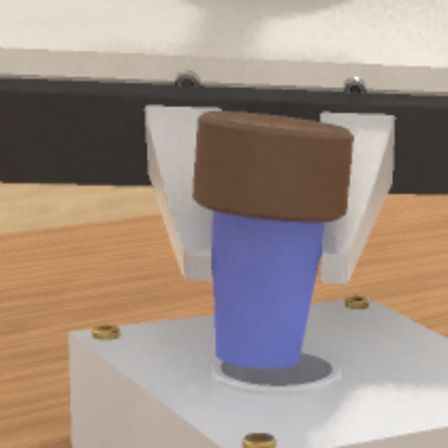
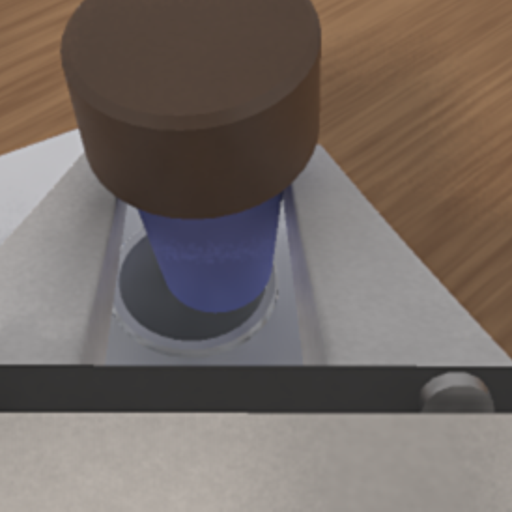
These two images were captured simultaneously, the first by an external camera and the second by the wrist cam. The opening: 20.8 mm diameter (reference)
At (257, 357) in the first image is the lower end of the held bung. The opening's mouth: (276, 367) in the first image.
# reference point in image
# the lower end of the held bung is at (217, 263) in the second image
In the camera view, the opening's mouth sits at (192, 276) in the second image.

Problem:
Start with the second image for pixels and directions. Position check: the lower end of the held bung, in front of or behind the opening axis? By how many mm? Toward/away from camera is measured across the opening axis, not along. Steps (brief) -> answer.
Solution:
The second image: tip at (217, 263), opening at (192, 276)
The first image: tip at (257, 357), opening at (276, 367)
Let g be the gap along the axis, d the offset away from the second image's camera, and s the offset to the right in the second image
s ≈ 3.5 mm
In the second image it looks 1.6 mm out along the axis: 0.61 g + 0.79 d - 0.02 s = 1.6
In the first image it looks 1.8 mm out along the axis: 0.95 g - 0.32 d = 1.8
Solving: g = 2.1 mm, d = 0.5 mm
Answer: behind, 0.5 mm

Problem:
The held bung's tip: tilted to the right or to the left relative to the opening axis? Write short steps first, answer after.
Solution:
Tip at (217, 263)
30 mm back along its center line: (200, 117)
If it were straight, that would be at (216, 103)
The difference has a component of 17.0 px to the left
At about 8.49 px/mm, that's 17.0 / 8.49 = 2.0 mm
Its top leans asin(2.0 / 30) = 4° that way, so its tip points to the right
Answer: right

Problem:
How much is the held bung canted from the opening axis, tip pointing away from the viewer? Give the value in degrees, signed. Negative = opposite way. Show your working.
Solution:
Tip at (217, 263)
30 mm back along its center line: (200, 117)
If it were straight, that would be at (216, 103)
The difference has a component of 13.3 px toward the viewer
At about 5.69 px/mm, that's 13.3 / 5.69 = 2.3 mm
Its top leans asin(2.3 / 30) = 4° that way, so its tip points away from the viewer
Answer: 4
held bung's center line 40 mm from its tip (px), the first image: (275, 144)
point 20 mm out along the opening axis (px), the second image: (189, 178)
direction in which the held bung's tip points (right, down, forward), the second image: [0.07, 0.72, 0.69]
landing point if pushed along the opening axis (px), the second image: (217, 272)
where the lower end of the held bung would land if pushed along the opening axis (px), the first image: (257, 368)

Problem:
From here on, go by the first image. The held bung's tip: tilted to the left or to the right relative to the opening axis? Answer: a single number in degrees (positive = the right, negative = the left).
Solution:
-4

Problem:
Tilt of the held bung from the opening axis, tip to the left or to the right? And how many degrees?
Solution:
left, 4 degrees

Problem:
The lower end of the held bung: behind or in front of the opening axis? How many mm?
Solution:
in front, 0.6 mm
